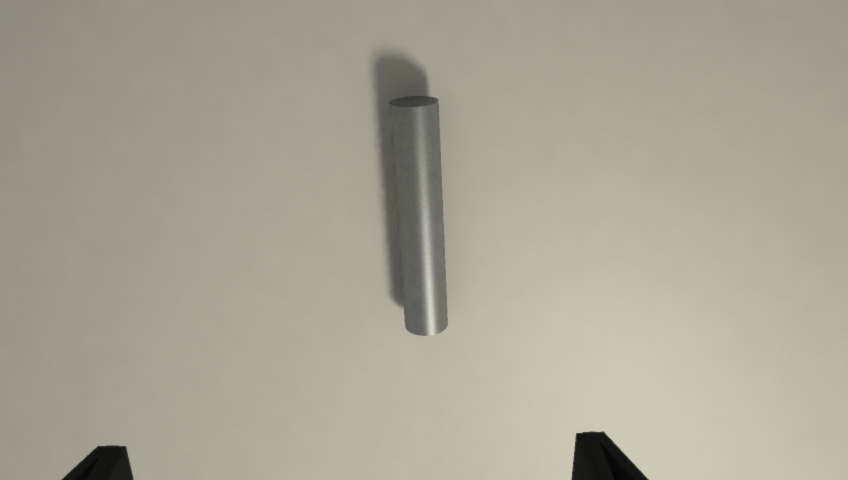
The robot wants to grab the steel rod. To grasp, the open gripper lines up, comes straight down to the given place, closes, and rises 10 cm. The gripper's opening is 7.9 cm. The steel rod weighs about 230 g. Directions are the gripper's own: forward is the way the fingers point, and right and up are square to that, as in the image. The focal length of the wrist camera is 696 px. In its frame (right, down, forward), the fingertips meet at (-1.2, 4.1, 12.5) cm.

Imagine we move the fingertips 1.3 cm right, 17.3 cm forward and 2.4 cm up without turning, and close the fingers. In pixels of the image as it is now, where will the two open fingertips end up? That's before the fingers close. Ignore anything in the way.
(309, 112) and (510, 109)

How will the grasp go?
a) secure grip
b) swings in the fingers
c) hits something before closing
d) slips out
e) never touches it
a

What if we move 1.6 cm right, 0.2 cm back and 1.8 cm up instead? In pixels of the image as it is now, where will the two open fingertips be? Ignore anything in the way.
(204, 399) and (676, 386)
